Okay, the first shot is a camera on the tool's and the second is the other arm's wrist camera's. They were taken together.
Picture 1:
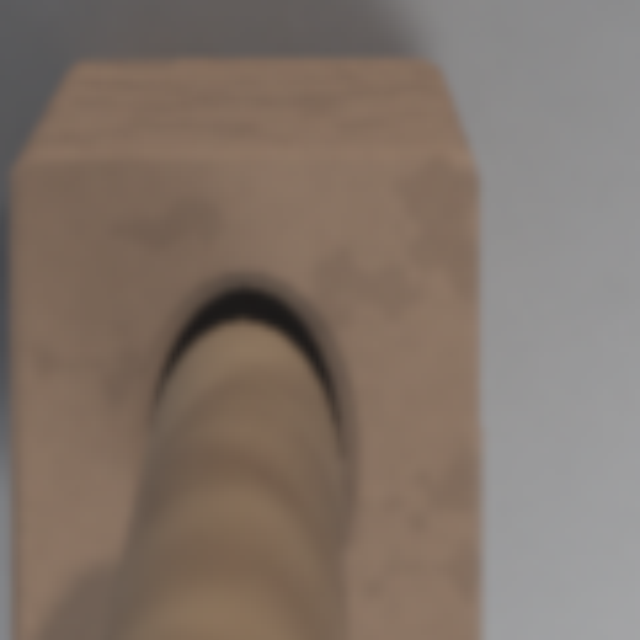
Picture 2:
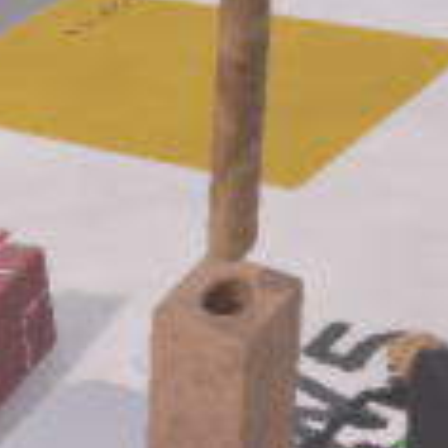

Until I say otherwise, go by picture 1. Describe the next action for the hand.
It's lined up and straight, so slide it straight in.
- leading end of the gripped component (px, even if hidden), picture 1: (243, 491)
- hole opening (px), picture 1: (245, 453)
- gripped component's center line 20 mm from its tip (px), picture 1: (233, 602)
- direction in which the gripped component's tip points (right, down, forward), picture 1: [-0.01, 0.09, 1.00]
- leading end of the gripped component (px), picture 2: (231, 248)
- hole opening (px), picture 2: (229, 294)
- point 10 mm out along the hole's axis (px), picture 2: (232, 235)
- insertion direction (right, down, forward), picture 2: [-0.01, 0.95, 0.32]
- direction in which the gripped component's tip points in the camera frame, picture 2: [-0.01, 0.95, 0.32]
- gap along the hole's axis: 7.8 mm
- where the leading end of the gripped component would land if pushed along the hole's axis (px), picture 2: (229, 294)
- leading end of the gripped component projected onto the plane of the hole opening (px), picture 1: (245, 453)
